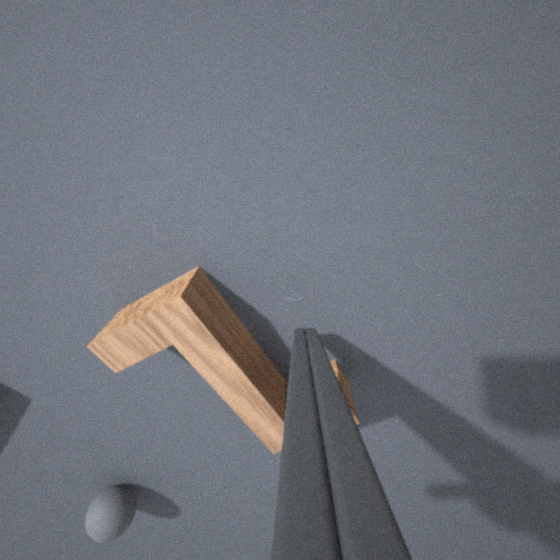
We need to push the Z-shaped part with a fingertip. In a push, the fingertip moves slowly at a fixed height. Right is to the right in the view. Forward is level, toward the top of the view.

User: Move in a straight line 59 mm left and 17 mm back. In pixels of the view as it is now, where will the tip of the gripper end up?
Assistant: [184, 359]

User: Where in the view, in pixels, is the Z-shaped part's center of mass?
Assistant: [238, 365]

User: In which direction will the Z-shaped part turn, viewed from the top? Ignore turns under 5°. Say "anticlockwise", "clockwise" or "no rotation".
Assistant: anticlockwise
